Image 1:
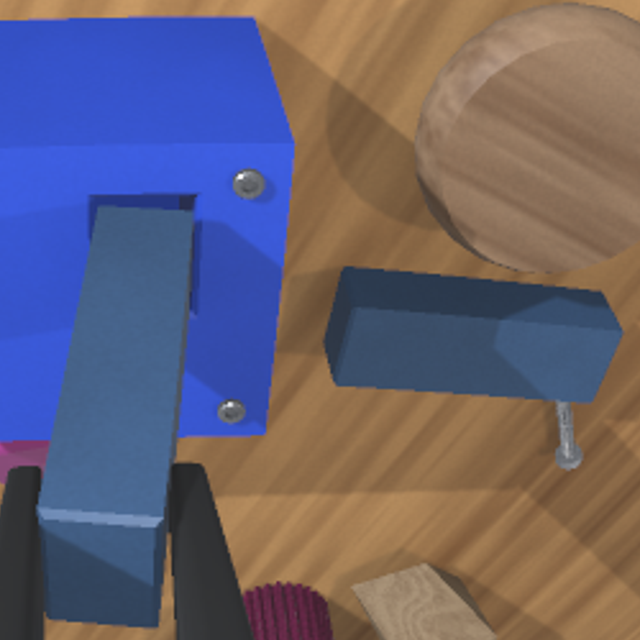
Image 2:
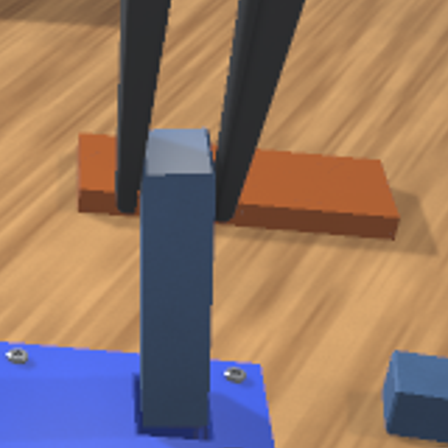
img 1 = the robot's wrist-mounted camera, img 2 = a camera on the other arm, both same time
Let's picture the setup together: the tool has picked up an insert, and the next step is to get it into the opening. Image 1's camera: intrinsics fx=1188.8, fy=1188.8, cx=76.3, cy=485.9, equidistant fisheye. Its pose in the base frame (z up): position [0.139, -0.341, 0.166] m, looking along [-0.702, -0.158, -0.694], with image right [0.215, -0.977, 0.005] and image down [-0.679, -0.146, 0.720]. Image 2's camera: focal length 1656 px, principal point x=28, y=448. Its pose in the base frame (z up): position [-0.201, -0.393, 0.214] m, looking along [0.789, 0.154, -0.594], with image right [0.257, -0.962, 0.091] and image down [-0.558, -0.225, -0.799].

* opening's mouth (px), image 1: x=145, y=258
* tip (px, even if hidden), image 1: x=145, y=260
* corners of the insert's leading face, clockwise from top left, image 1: x=104, y=207, x=187, y=212, x=184, y=311, x=106, y=306
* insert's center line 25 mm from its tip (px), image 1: x=127, y=391
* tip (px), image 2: x=173, y=401
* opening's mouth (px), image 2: x=172, y=406
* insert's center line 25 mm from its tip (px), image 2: x=174, y=287
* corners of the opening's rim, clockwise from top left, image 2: x=136, y=375, x=203, y=381, x=210, y=438, x=139, y=432
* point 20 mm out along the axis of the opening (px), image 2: x=188, y=316
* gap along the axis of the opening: 1.0 mm
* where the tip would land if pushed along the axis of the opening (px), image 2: x=172, y=405
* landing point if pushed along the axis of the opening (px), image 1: x=145, y=256
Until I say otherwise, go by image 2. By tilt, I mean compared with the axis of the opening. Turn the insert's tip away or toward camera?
toward
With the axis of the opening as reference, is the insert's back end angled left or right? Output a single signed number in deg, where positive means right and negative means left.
-7
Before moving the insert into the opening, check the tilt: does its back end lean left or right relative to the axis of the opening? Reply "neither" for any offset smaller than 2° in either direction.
left
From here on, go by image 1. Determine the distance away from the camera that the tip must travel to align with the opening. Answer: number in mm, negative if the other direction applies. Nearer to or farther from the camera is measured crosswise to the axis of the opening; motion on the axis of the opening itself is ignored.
0.4
